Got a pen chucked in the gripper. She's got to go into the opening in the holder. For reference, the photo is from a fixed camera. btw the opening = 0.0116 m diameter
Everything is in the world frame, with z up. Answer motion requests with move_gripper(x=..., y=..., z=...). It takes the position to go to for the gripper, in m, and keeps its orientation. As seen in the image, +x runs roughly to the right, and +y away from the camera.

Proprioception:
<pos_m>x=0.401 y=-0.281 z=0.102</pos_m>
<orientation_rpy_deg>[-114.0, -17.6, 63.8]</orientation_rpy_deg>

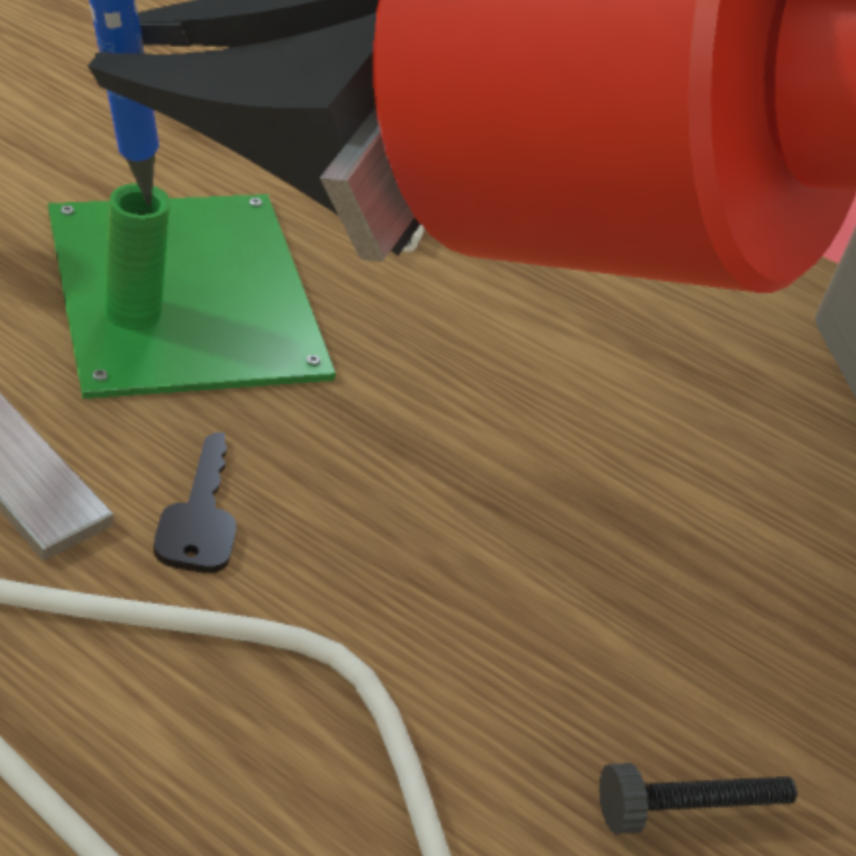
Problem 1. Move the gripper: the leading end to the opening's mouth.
move_gripper(x=0.397, y=-0.274, z=0.098)
